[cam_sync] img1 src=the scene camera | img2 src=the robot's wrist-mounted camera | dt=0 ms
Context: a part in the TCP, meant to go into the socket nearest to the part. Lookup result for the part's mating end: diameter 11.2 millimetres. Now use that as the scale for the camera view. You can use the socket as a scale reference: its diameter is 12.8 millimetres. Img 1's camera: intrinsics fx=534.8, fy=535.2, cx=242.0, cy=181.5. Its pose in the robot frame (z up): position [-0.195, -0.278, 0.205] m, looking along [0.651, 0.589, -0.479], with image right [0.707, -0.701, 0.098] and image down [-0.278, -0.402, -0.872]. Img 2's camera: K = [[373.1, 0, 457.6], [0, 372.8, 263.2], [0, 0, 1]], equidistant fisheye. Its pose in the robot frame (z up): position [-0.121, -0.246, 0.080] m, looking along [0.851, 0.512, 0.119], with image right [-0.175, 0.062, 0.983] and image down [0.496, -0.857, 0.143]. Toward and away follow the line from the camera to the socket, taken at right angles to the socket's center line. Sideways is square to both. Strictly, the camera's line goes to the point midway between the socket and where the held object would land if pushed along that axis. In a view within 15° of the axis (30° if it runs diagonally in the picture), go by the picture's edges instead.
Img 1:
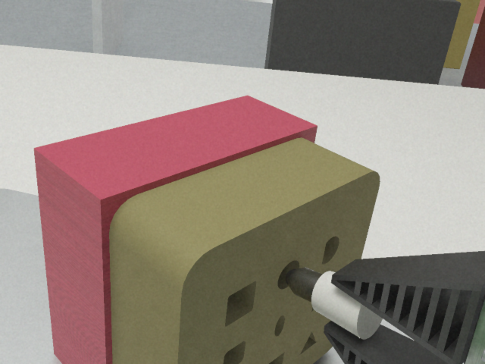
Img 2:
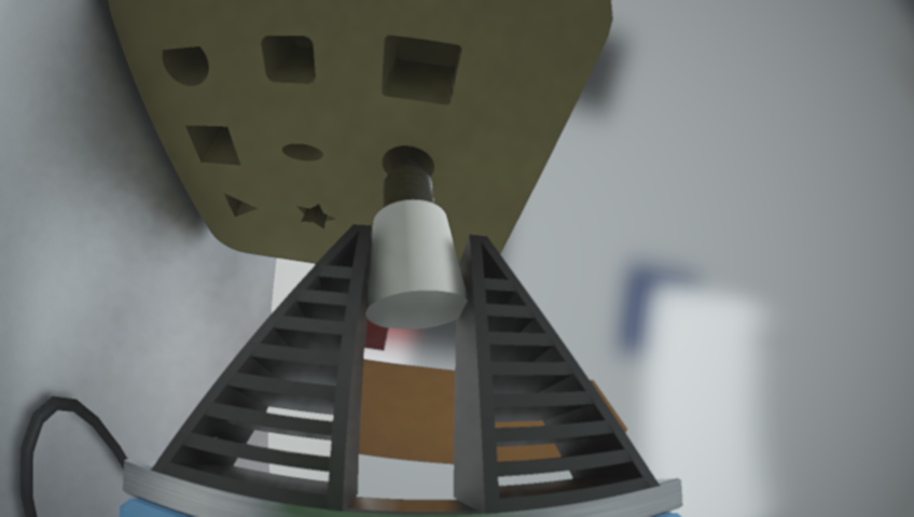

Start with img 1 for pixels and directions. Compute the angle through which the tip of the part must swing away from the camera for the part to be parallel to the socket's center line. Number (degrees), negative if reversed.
-8
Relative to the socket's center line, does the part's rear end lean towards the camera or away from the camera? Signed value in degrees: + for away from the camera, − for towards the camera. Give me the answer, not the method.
-8
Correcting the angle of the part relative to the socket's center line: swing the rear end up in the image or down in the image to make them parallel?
down
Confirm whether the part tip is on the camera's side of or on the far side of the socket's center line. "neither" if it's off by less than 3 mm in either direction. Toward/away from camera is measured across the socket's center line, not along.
neither
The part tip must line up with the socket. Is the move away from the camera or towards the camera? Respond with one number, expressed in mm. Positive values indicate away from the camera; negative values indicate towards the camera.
-0.3
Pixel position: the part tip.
[290, 276]
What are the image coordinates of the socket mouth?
[288, 274]
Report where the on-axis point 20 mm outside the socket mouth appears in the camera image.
[329, 302]
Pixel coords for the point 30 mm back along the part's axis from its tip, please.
[356, 305]
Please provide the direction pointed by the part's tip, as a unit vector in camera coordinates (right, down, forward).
[-0.71, -0.22, 0.67]
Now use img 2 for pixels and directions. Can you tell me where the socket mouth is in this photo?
[408, 165]
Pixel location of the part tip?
[406, 167]
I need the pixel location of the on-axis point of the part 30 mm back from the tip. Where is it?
[414, 280]
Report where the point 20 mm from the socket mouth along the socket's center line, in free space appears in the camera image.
[394, 233]
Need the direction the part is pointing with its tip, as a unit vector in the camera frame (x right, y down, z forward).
[-0.13, -0.87, 0.47]
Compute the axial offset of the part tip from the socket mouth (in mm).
0.7 mm
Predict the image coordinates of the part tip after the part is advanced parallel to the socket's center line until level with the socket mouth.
[406, 165]
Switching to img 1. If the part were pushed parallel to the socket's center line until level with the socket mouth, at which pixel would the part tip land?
[288, 275]
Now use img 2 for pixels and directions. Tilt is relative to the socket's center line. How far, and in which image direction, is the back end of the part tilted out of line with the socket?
12° to the right
